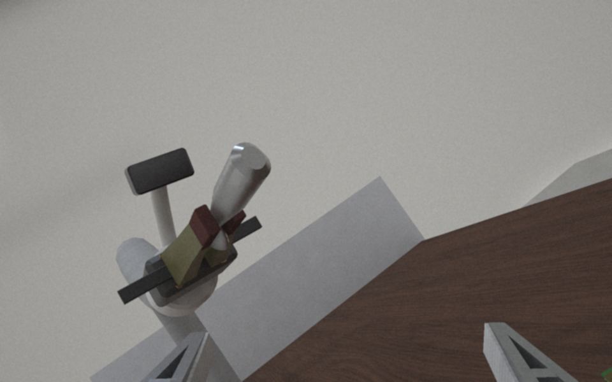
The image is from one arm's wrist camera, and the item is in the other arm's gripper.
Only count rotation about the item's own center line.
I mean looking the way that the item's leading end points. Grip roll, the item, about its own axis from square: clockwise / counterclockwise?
Clockwise
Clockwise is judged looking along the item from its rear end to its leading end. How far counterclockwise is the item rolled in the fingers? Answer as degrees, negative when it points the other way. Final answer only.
-15
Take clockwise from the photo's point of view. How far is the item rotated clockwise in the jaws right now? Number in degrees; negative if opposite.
-15
